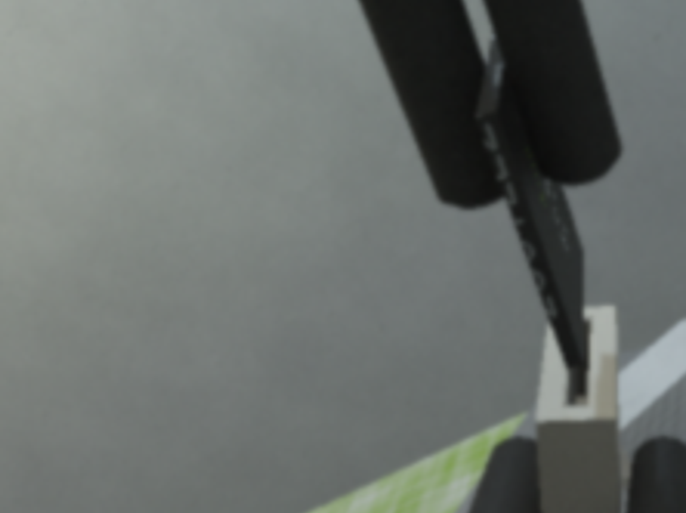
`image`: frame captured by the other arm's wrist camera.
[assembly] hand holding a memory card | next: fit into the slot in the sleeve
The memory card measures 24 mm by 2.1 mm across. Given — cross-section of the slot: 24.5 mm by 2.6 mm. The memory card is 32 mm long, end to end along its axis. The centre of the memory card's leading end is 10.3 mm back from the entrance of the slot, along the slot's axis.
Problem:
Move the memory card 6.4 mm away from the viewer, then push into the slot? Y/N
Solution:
No. Swing the memory card's tail end 13° to the right and 10° away from the viewer, pivoting on its leading end. Then make that move, and guide it straight in.

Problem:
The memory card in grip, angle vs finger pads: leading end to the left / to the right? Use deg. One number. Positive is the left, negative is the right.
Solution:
0
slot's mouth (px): [579, 357]
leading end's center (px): [575, 306]
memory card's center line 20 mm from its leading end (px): [527, 163]
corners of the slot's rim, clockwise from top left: [572, 317], [591, 317], [587, 404], [566, 405]
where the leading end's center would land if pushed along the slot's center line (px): [579, 381]
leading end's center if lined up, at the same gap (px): [576, 285]
